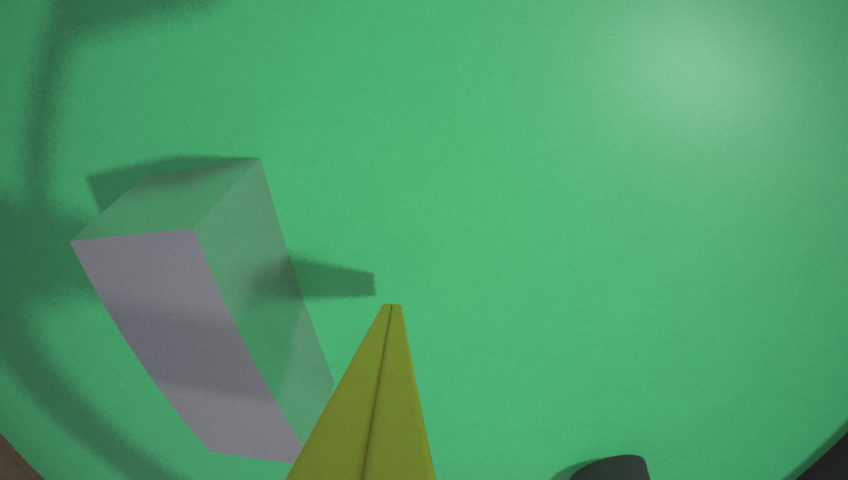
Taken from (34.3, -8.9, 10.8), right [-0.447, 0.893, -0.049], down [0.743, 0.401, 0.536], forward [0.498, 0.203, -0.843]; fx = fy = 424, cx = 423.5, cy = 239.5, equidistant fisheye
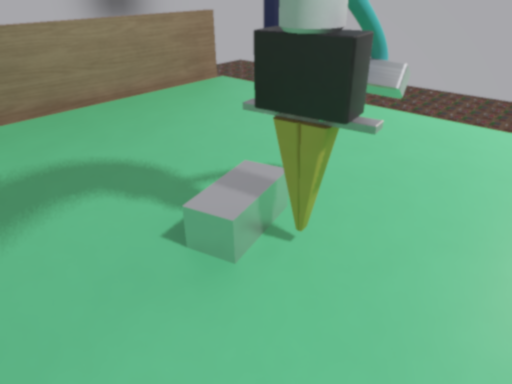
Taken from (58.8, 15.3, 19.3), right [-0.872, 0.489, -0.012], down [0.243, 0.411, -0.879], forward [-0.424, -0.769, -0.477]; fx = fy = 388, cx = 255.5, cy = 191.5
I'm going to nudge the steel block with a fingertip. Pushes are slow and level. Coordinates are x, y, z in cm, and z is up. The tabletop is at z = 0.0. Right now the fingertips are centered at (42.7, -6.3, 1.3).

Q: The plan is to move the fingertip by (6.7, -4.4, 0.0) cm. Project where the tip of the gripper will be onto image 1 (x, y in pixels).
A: (227, 375)

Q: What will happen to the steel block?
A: It slides, and turns clockwise by about 40° (seen from above).
